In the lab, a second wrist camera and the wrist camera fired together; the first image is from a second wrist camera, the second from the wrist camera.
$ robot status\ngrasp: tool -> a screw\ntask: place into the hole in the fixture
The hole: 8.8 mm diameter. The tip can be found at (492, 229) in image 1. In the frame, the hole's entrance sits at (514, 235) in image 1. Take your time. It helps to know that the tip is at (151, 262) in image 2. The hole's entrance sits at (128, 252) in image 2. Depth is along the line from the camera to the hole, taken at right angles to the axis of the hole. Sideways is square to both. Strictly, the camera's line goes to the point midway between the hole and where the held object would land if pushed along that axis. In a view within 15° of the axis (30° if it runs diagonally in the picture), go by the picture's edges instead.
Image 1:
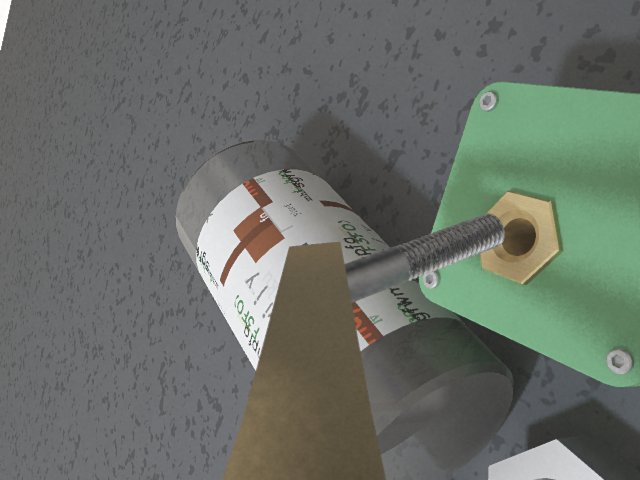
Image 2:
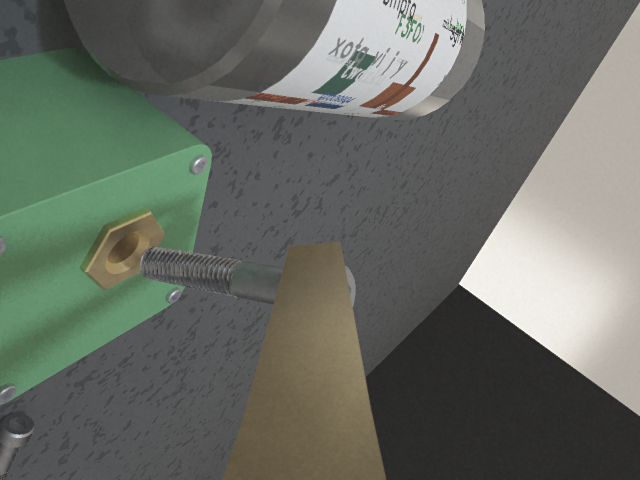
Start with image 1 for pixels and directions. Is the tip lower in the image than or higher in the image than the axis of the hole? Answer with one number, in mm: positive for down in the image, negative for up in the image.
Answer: -0.1

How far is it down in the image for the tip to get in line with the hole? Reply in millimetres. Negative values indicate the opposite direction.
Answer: 0.1

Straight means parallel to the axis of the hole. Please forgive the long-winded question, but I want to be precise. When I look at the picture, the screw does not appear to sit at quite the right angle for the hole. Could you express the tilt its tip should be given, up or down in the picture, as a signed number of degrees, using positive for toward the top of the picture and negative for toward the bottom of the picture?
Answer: -27°

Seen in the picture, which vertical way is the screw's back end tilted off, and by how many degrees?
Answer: Down, 27°

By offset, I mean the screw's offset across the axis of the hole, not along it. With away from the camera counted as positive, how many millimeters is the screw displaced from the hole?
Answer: 2.2 mm

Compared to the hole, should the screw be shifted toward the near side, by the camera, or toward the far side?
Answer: Toward the near side, 2.2 mm.

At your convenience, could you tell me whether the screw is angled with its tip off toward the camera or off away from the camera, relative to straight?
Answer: Toward

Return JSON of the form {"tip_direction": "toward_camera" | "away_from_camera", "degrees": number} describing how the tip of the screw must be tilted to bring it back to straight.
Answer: {"tip_direction": "away_from_camera", "degrees": 10}
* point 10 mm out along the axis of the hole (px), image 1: (489, 229)
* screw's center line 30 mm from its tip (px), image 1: (382, 270)
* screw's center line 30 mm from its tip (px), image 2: (257, 282)
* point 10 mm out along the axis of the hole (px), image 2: (156, 278)
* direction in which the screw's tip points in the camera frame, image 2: [-0.87, -0.12, 0.48]
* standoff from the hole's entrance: 5.4 mm
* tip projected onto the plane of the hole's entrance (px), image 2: (136, 248)
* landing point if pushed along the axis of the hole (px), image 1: (505, 233)

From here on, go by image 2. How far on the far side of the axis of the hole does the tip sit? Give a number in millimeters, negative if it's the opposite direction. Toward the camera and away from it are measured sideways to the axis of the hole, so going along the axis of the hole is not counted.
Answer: 1.3

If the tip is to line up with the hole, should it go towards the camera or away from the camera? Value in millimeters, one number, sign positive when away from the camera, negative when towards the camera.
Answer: -1.3
